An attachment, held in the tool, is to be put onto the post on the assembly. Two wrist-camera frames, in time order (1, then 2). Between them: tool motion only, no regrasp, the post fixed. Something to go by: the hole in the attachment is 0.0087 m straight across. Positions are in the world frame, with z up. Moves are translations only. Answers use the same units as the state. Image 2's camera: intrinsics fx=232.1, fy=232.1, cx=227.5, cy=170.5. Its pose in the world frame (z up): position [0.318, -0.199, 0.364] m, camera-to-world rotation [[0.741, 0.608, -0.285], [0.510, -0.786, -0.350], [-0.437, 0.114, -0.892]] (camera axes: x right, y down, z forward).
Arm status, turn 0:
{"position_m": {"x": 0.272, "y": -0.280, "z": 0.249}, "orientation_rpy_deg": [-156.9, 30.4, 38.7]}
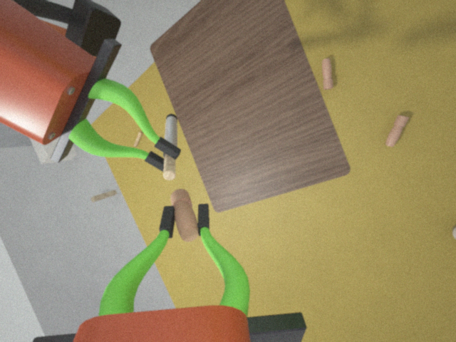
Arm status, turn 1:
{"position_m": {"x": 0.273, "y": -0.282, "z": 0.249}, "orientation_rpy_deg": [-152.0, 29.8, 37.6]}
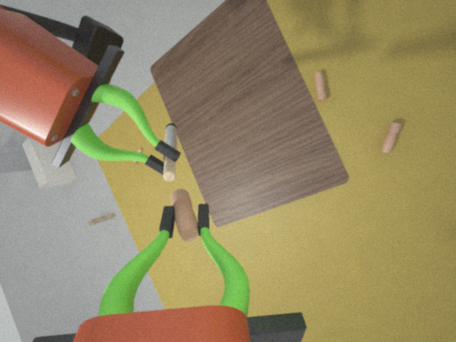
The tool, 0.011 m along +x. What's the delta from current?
{"x": 0.011, "y": 0.000, "z": 0.000}
